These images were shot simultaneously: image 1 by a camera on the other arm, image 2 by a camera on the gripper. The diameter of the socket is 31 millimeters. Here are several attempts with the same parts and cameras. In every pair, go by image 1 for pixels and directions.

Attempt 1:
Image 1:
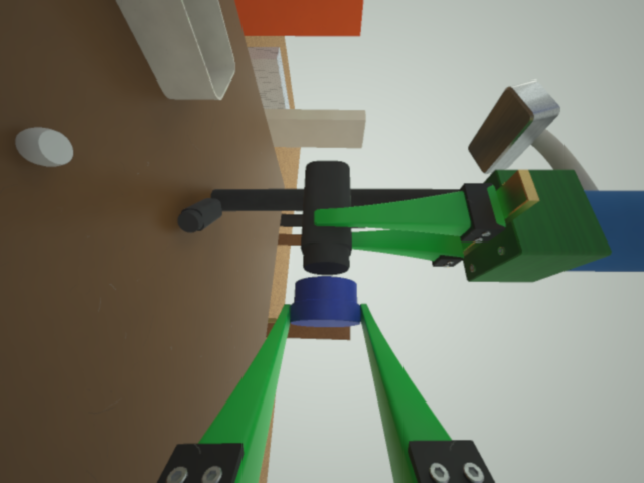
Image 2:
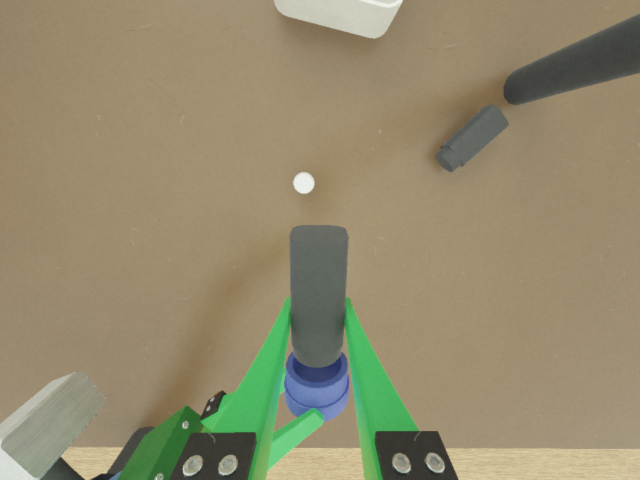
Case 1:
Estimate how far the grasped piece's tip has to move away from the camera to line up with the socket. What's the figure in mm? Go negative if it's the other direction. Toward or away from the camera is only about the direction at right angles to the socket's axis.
0.0

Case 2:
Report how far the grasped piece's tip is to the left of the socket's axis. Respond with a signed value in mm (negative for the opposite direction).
0.0

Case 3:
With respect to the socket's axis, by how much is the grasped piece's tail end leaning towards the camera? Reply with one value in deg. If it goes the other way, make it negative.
0

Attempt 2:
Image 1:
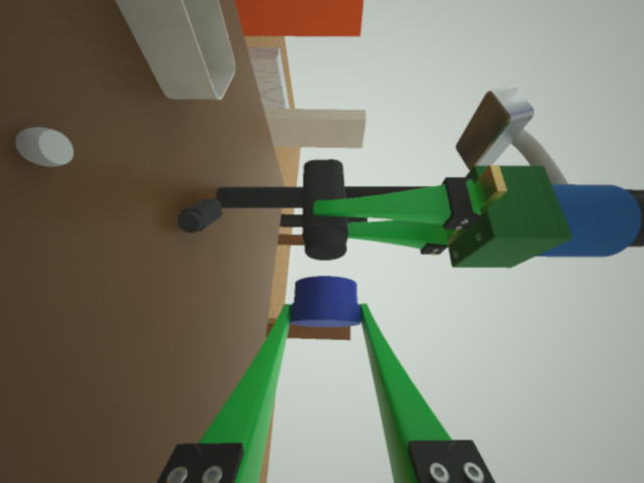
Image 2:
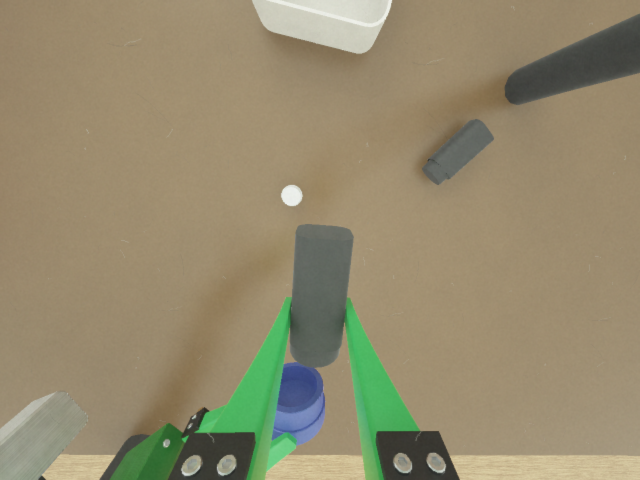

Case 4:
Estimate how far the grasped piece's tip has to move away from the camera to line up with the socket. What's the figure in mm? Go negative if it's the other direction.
-13.5

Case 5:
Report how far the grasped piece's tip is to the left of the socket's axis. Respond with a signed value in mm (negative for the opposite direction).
0.4

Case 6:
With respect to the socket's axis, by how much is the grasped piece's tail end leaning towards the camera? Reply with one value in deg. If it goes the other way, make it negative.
-4

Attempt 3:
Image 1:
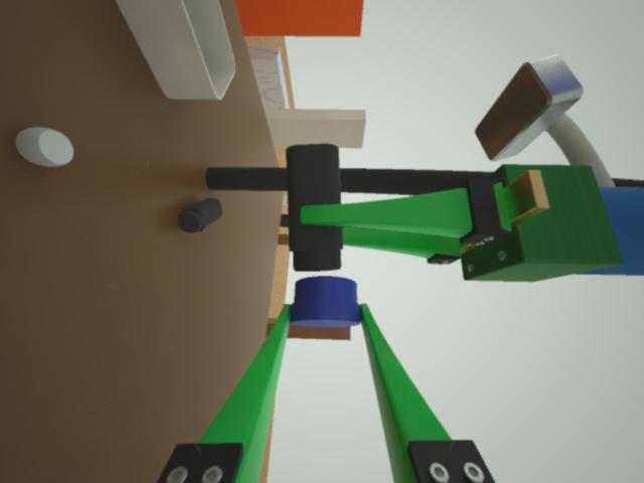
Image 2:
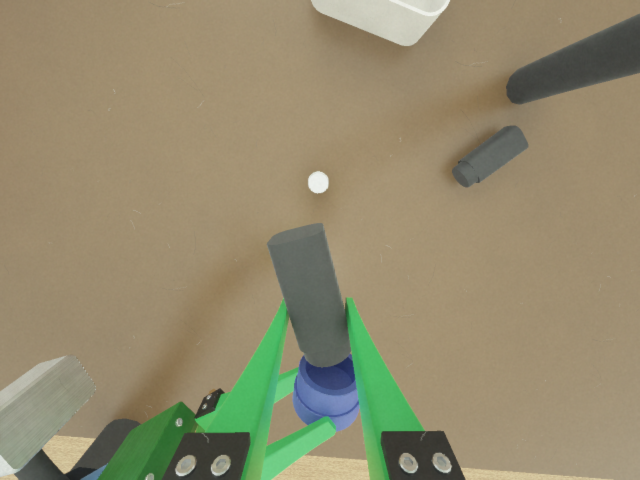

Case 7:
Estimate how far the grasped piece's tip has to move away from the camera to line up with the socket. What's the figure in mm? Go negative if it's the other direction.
2.0

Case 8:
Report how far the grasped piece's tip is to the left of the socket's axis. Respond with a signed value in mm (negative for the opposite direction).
5.6

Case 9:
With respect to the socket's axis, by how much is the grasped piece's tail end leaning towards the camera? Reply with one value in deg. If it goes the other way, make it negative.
21

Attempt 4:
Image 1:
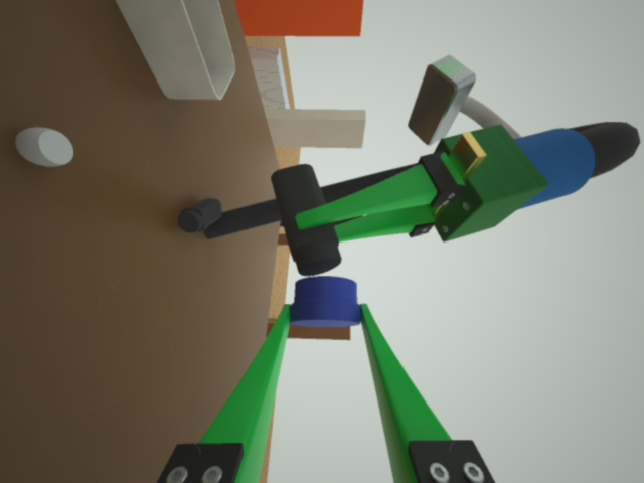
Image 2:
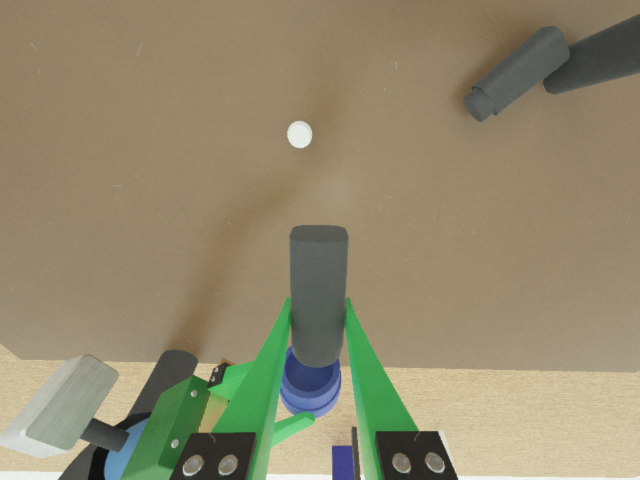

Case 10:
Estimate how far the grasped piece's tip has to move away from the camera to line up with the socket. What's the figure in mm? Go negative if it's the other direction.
-4.9

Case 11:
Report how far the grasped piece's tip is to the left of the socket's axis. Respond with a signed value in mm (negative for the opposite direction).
3.6

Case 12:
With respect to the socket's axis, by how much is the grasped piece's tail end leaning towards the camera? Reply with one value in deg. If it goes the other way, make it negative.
-1
